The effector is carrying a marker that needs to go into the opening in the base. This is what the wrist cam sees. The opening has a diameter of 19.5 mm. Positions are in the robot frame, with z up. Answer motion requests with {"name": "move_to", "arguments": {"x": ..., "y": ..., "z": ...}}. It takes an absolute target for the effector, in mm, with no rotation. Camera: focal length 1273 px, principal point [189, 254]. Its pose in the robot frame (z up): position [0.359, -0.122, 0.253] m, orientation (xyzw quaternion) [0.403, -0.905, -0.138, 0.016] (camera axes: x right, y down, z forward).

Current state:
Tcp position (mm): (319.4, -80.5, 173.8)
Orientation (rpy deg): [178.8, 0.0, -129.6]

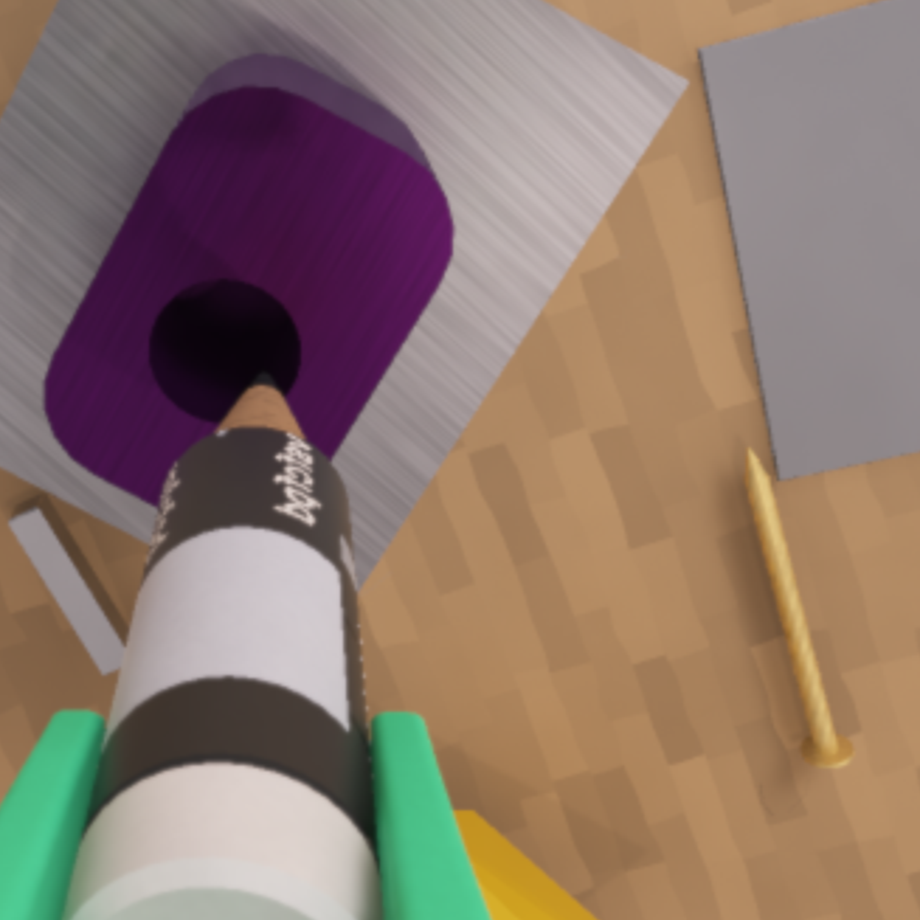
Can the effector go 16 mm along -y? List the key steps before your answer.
Now at (319.4, -80.5, 173.8)
Move by (0.0, -16.0, 0.0)
x: 319.4 + 0.0 = 319.4
y: -80.5 - 16.0 = -96.5
z: 173.8 + 0.0 = 173.8
Answer: {"name": "move_to", "arguments": {"x": 319.4, "y": -96.5, "z": 173.8}}

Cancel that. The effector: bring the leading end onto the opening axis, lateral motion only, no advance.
{"name": "move_to", "arguments": {"x": 325.4, "y": -79.1, "z": 173.8}}
